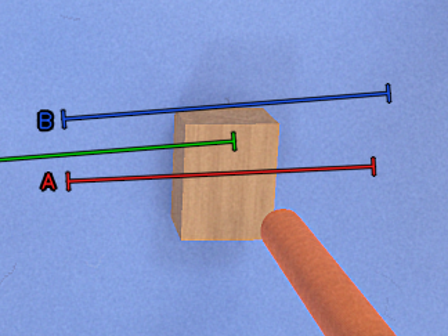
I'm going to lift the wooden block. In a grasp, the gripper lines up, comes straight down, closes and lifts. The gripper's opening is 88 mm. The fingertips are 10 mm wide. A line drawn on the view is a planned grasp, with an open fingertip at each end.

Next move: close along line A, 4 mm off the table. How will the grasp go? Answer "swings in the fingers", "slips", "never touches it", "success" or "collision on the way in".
success
